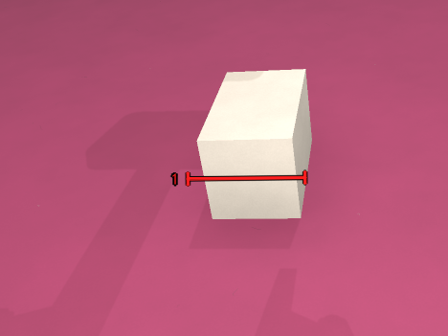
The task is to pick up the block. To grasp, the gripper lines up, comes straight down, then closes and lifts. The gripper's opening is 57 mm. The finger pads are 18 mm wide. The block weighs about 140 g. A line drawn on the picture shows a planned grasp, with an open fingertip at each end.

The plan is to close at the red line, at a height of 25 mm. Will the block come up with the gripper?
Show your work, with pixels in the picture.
Open fingertips: [188, 178] and [305, 177]
Way in: clear.
The fingers overlap it by 21 mm from their tips.
Width at the pads: 44 mm
Once gripped, the pads press on it head-on.
Weight: about 140 g
Center of mass: [261, 140], 35 mm horizontally from the middle of where it's gripped
The pads can hold that.
Answer: Yes.
